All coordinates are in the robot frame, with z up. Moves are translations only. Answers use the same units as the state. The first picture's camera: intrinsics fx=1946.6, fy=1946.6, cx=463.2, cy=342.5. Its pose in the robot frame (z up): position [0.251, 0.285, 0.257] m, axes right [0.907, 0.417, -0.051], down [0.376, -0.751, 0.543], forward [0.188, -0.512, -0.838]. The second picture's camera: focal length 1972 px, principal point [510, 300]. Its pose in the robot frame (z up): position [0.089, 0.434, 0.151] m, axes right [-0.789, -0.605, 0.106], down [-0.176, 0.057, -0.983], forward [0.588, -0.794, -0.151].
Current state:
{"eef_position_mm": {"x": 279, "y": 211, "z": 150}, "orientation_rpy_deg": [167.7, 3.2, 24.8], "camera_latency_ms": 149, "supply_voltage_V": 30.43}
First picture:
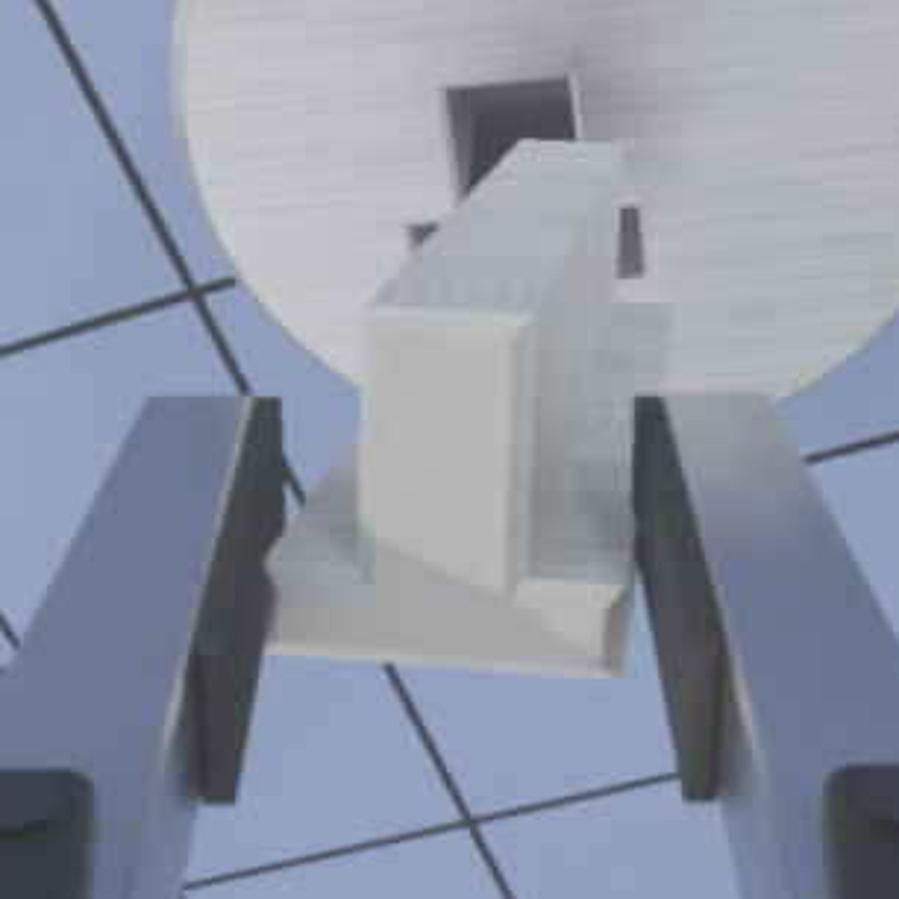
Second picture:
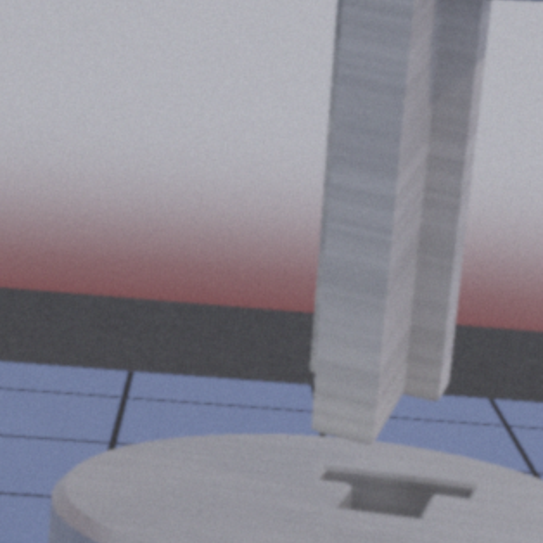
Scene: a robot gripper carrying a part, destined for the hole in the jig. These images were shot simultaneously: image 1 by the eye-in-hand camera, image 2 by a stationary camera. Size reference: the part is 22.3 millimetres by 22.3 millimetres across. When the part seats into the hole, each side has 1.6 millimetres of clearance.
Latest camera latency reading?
149 ms
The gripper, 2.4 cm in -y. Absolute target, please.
{"x": 279, "y": 187, "z": 150}
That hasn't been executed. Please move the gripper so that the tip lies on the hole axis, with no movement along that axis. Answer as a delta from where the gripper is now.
{"x": -4, "y": -3, "z": 0}
